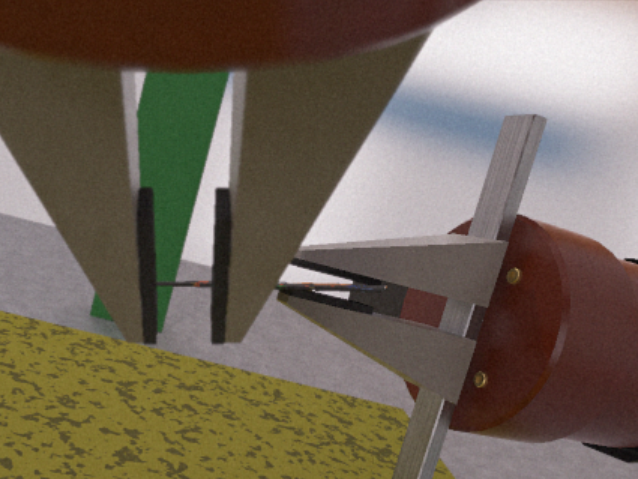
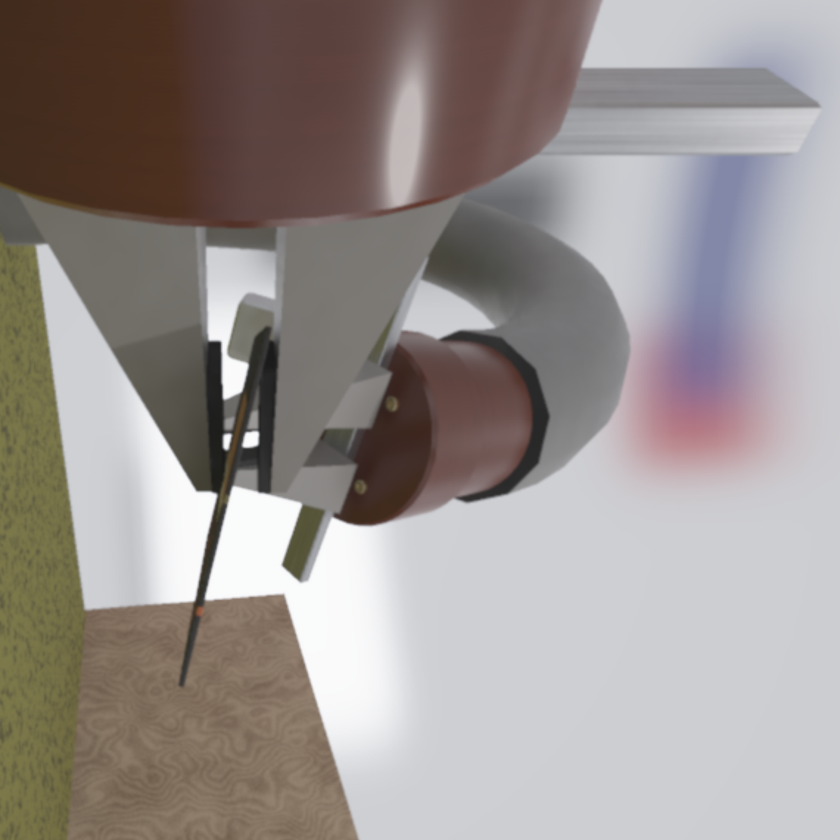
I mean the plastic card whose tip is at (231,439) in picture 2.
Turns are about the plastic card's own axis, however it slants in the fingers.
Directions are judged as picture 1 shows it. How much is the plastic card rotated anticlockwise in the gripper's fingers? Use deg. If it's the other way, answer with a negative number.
14
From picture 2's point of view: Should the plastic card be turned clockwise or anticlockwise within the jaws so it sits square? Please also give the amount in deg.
Anticlockwise, 14°
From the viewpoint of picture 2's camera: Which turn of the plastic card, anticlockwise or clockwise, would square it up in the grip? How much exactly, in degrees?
Anticlockwise, 14°
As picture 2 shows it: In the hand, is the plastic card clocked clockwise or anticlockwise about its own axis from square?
Clockwise
